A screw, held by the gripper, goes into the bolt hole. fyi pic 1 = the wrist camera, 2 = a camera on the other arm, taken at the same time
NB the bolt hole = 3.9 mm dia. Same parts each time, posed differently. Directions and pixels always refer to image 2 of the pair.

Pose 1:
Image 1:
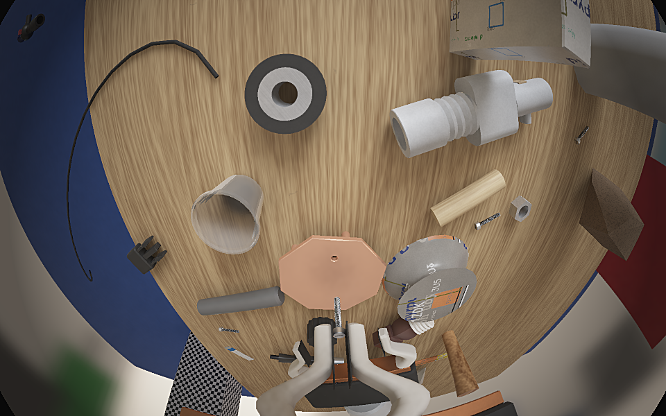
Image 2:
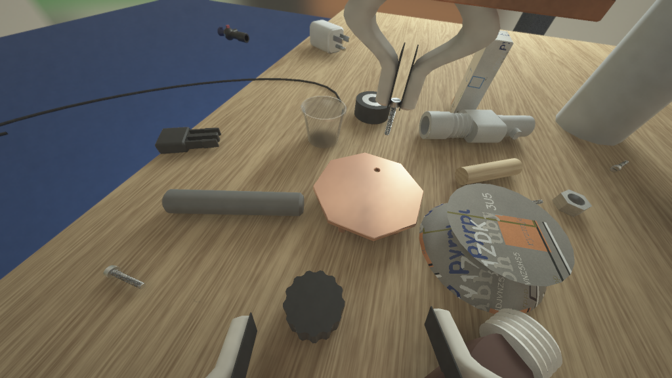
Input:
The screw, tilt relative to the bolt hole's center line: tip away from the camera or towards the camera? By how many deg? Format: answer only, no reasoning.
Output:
0 degrees
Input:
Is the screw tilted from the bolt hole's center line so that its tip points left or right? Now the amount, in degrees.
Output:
0 degrees
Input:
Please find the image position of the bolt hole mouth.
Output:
(377, 169)
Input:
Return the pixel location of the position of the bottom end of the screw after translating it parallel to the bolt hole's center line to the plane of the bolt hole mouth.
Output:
(377, 169)

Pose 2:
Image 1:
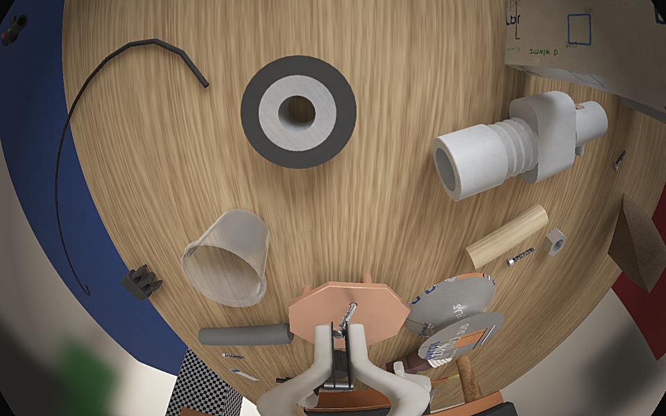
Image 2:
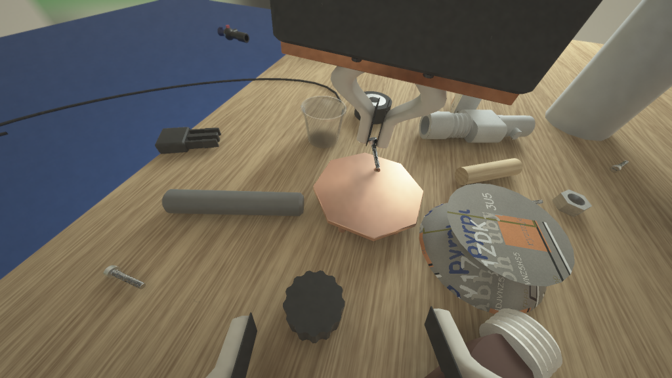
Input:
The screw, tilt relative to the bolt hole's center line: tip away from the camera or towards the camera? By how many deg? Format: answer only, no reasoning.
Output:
towards, 12 degrees
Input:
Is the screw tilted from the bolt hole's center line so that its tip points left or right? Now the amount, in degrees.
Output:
right, 23 degrees
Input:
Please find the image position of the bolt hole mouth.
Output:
(377, 169)
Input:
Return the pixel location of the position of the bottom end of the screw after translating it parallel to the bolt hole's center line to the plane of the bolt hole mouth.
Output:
(377, 168)

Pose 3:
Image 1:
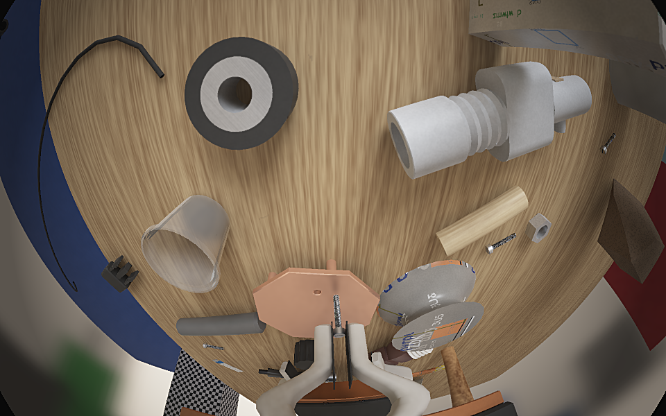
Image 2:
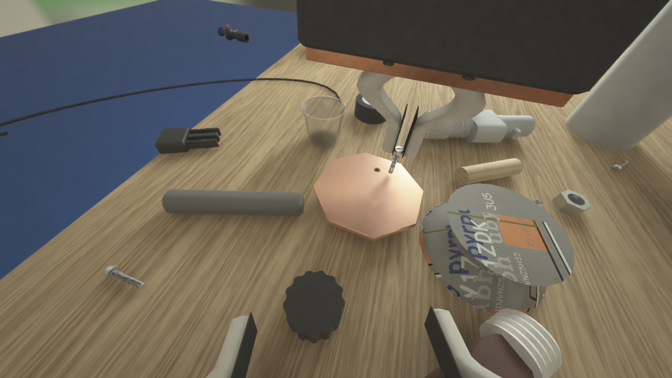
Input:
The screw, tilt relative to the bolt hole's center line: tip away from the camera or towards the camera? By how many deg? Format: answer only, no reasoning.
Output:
away, 4 degrees
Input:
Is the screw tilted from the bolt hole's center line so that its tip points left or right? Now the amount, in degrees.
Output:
left, 1 degree
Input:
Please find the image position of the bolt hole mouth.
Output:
(377, 169)
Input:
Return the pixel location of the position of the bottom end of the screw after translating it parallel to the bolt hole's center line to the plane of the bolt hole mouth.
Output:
(389, 173)

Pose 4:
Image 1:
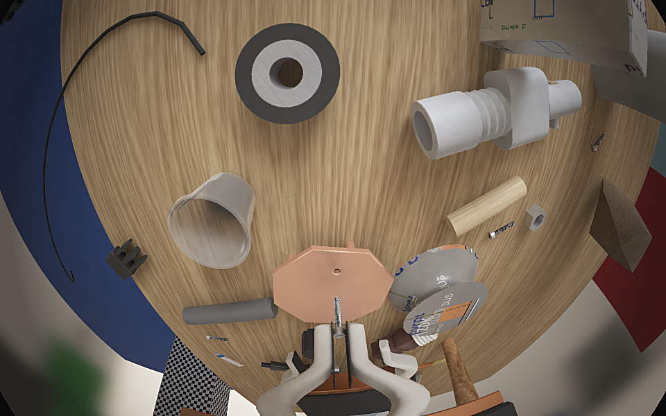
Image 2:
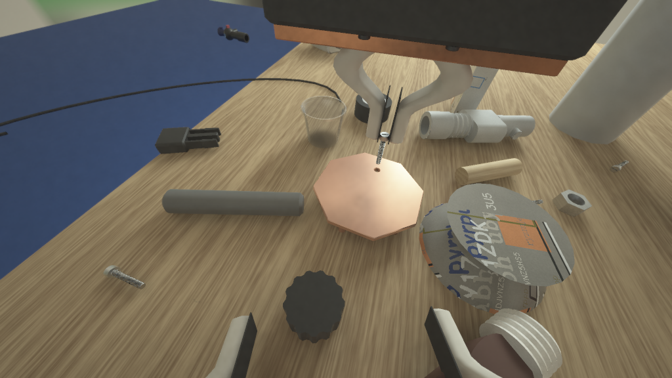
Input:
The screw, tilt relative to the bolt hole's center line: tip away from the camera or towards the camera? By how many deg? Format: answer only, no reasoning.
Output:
towards, 2 degrees
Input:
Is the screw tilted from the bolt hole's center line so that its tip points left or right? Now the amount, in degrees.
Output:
right, 1 degree
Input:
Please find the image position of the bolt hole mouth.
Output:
(377, 169)
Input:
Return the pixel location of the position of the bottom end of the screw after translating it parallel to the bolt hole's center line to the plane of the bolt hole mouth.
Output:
(374, 176)
